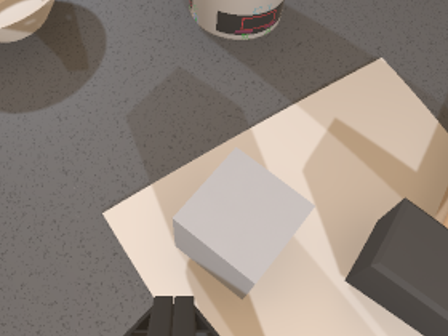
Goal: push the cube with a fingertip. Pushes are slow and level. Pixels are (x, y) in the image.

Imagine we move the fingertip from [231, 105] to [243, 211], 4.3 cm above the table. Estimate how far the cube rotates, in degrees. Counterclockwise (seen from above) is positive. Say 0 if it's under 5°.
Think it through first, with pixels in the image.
In the image, it goes mostly down.
The center of mass is at [239, 227]. Projected to the push's height, it's at [243, 217].
The push's line passes through the center of mass.
Pushing down, through the center of mass, slides it with almost no turn.
Answer: 0
